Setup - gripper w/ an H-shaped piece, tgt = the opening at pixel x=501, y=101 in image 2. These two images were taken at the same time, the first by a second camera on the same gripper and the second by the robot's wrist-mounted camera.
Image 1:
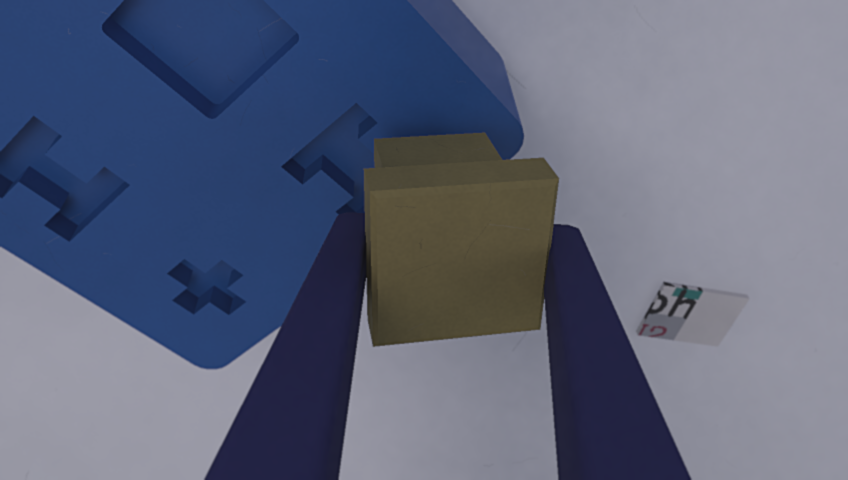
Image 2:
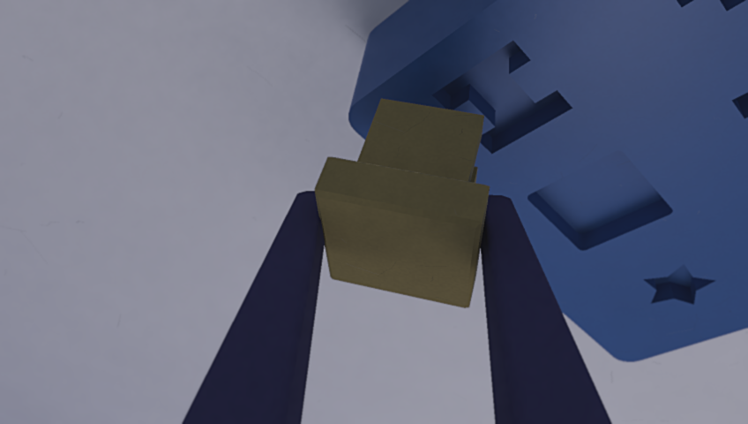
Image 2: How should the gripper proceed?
Tilt the H-shaped piece's rear end 8.2° to the right and 6.7° nearer to the camera, pivoting on its leading end. Turn it 43.2° anticlockwise, as seen from its rear end. Move the H-shaped piece 16.9 mm to the right and 3.5 mm nearer to the camera. Then slide it straight in.
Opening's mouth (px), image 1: [355, 169]
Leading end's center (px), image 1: [428, 186]
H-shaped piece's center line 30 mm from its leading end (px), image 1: [458, 257]
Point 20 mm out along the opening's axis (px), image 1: [352, 218]
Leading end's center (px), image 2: [430, 142]
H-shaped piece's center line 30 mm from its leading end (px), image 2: [400, 241]
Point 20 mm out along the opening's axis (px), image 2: [501, 154]
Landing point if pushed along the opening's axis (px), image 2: [434, 109]
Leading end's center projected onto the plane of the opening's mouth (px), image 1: [426, 155]

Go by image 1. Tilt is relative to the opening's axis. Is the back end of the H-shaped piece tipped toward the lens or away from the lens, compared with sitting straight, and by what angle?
Toward the lens, 6.8°

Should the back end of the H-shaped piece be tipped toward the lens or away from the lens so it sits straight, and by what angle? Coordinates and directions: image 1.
Away from the lens, 6.8°

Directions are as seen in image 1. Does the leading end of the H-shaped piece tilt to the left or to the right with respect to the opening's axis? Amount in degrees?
Left, 8.1°
